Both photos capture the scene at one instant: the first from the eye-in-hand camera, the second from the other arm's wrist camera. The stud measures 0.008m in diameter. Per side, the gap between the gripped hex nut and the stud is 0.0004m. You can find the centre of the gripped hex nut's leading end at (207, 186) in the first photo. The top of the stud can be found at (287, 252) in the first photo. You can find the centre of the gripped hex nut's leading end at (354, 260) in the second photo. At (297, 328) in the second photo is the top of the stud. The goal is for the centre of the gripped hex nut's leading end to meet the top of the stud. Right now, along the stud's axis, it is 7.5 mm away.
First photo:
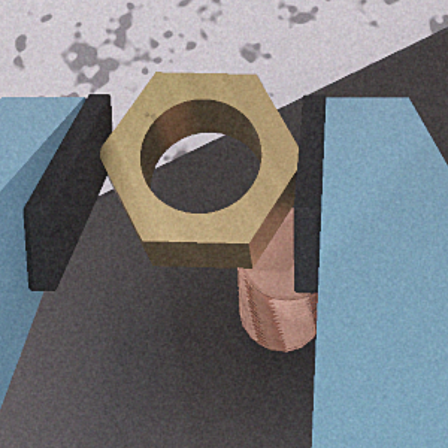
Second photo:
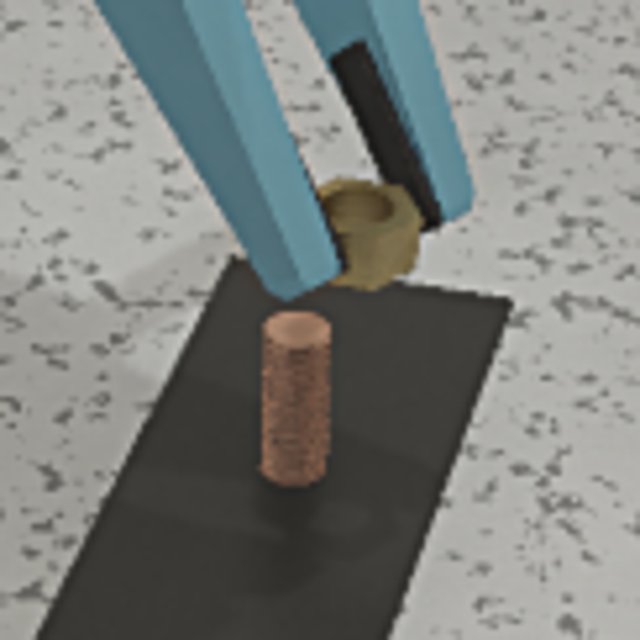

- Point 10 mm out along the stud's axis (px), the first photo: (290, 214)
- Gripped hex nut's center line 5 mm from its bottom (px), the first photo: (202, 163)
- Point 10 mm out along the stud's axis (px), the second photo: (299, 252)
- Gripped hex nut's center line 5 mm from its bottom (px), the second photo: (357, 220)
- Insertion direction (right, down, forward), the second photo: [-0.01, 0.72, 0.70]
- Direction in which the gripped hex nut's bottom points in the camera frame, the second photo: [-0.05, 0.74, 0.67]
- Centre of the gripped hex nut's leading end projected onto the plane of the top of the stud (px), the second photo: (351, 317)
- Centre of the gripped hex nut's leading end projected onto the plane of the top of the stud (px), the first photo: (210, 216)

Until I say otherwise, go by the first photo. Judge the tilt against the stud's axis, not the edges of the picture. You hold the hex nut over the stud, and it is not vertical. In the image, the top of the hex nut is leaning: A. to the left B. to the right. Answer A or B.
A

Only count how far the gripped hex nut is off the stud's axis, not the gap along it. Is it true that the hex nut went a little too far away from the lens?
Yes

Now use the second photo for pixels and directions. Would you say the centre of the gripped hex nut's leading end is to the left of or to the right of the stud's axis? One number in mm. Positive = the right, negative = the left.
+6.3

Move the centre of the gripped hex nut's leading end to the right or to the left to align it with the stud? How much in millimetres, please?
Left, 6.3 mm
